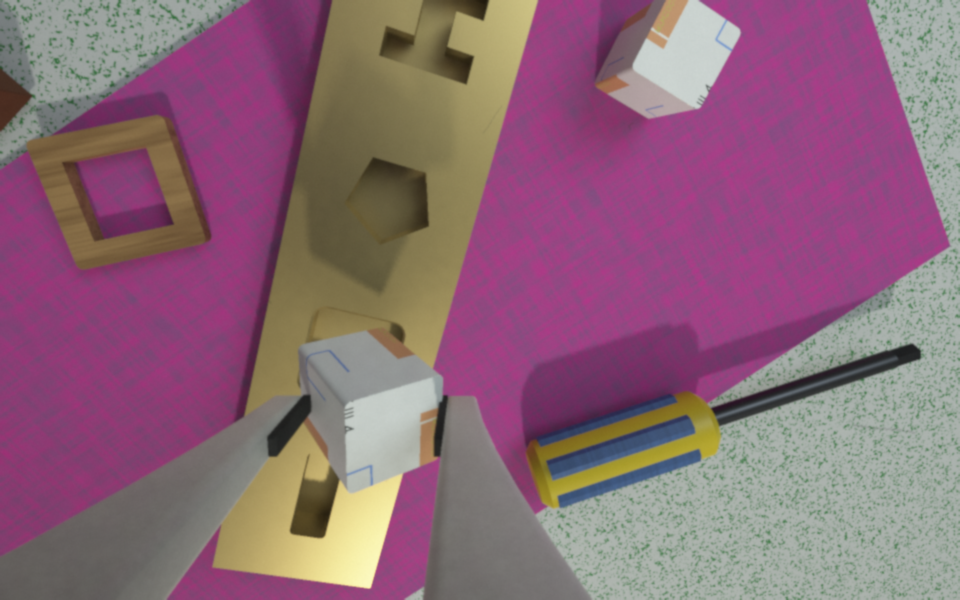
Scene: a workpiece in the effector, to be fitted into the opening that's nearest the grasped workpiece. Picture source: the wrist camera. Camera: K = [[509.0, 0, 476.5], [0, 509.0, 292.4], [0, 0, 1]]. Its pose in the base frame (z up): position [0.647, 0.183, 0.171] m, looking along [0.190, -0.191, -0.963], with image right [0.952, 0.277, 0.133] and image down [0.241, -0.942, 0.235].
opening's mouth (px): (351, 358)
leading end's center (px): (345, 375)
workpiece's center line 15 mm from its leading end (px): (369, 402)
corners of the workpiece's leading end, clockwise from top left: (297, 345), (385, 326), (385, 400), (303, 426)
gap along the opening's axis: 27.7 mm
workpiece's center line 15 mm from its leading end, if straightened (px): (337, 400)
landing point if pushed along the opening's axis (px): (355, 341)
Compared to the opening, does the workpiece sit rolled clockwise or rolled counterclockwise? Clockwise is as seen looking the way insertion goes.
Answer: counterclockwise
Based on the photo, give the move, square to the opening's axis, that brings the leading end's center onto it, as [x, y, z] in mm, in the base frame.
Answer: [0.1, -5.8, 0.0]
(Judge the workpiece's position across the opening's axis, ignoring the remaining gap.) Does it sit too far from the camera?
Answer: No.
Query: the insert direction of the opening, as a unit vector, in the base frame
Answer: [0.00, 0.00, -1.00]
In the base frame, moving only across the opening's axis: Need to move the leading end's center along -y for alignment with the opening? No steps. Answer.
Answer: yes
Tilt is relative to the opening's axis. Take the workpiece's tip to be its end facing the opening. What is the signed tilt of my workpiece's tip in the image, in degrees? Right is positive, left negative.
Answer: -29°
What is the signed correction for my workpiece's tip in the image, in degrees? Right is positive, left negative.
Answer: 29°
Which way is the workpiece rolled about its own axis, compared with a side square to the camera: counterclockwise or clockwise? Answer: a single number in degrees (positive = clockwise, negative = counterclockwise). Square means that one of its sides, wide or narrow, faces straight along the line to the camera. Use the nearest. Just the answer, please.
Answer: 32
